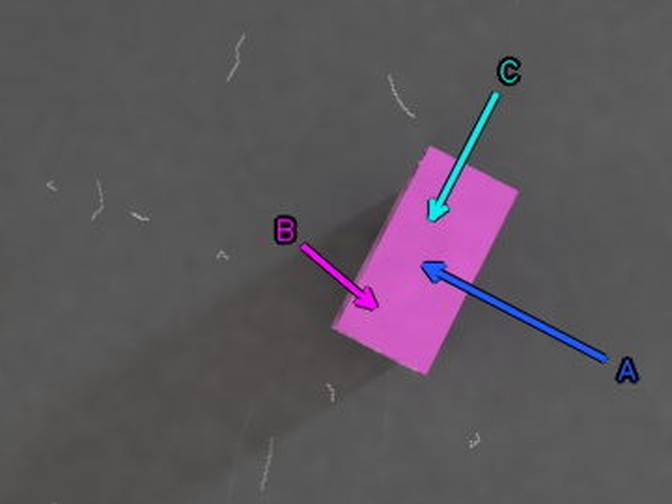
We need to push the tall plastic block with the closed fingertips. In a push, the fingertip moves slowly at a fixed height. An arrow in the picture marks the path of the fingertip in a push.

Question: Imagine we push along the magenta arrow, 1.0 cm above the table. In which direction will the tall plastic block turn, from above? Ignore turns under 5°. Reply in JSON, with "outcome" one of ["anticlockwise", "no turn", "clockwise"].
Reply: {"outcome": "anticlockwise"}
